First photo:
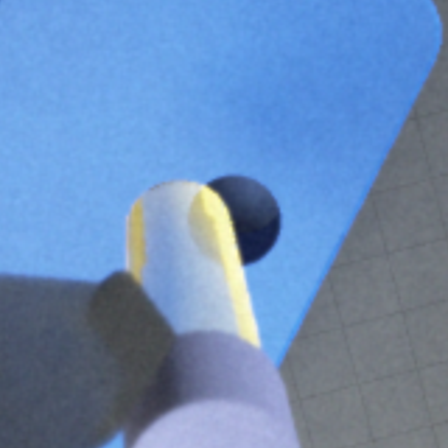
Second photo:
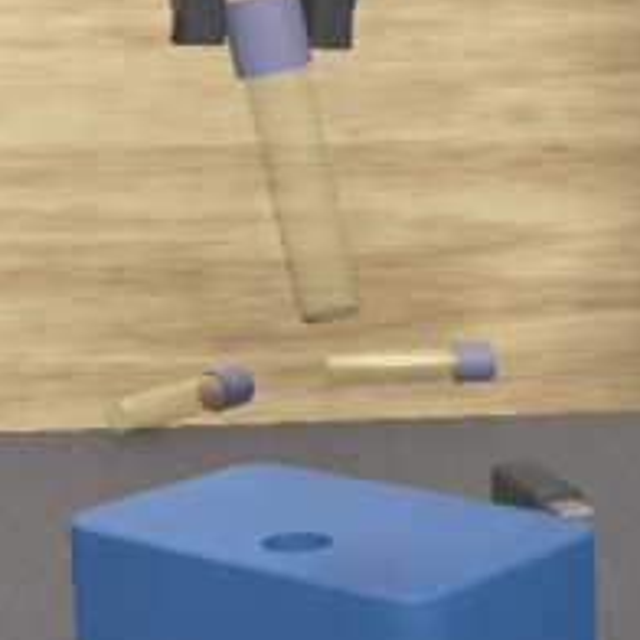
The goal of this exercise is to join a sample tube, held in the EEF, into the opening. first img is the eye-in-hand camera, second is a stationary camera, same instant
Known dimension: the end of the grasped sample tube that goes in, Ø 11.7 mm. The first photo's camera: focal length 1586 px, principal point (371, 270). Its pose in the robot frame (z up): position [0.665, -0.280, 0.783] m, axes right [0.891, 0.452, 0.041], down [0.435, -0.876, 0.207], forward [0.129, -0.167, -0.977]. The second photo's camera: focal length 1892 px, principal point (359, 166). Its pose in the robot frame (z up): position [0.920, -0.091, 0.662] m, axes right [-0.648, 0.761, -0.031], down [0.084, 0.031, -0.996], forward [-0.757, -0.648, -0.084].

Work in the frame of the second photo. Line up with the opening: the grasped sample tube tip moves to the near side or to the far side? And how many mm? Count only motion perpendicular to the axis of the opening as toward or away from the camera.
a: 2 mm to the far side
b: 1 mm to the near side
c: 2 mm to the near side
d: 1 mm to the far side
c
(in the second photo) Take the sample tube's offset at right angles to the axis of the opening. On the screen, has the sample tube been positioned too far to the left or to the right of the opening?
It has been positioned too far to the right.
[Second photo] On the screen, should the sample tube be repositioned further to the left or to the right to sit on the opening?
It should be repositioned further to the left.
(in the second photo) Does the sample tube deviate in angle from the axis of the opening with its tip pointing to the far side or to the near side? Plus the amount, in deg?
4 degrees to the far side
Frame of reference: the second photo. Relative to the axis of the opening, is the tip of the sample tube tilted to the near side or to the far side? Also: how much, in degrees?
4 degrees to the far side
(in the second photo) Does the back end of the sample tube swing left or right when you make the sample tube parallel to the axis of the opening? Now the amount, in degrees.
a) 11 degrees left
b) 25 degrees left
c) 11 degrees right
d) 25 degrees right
c
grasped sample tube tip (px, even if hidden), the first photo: (178, 227)
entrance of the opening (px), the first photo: (234, 221)
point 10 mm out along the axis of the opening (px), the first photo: (231, 234)
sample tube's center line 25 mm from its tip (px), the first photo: (190, 312)
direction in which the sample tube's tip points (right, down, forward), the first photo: [-0.16, -0.36, 0.92]
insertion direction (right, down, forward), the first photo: [-0.04, -0.21, 0.98]
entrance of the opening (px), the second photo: (296, 542)
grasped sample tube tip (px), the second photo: (331, 314)
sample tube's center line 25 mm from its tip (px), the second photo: (300, 181)
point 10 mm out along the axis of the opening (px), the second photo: (294, 488)
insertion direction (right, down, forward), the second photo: [0.03, 1.00, 0.08]
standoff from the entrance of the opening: 41 mm
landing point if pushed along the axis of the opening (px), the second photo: (338, 536)
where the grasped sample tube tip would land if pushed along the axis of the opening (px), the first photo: (201, 173)
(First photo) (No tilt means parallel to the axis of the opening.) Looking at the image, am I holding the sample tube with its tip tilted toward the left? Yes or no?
Yes
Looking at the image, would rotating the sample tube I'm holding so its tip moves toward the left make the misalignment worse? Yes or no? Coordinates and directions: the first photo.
Yes
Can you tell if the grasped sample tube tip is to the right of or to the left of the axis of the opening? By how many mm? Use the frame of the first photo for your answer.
4 mm left
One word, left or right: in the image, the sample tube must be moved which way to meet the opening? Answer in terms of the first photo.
right
